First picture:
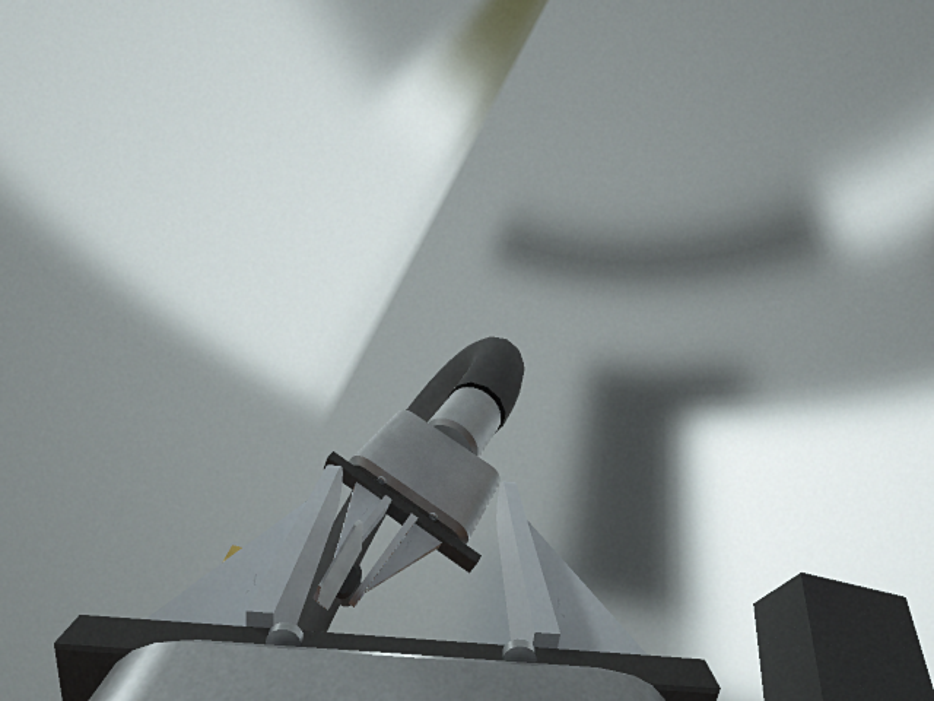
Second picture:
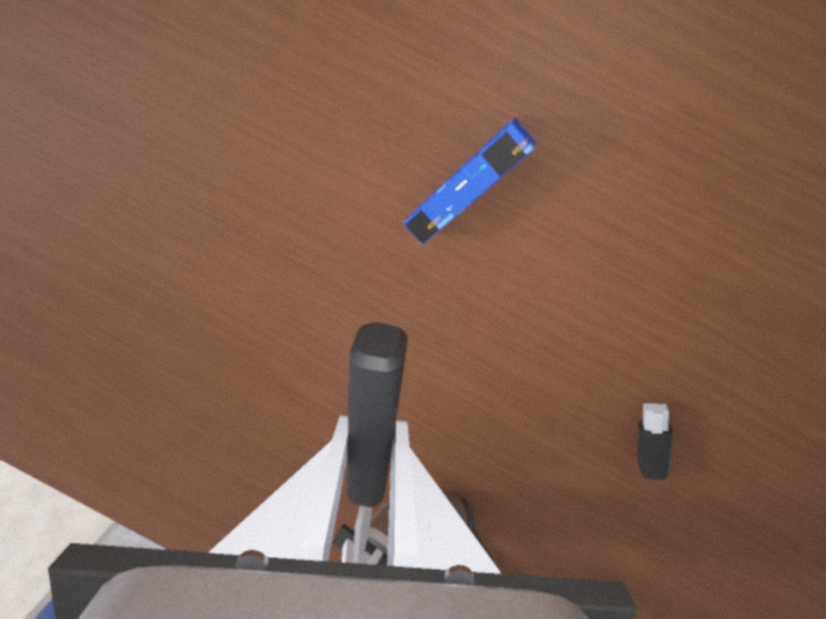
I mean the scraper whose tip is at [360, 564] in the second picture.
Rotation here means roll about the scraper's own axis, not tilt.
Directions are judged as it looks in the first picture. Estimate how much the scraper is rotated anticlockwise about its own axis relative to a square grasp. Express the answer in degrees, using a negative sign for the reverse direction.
7
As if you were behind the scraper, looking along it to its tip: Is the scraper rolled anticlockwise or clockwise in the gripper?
clockwise
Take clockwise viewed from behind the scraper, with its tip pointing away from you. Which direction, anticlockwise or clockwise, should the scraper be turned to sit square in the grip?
anticlockwise
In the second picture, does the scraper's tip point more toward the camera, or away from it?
away
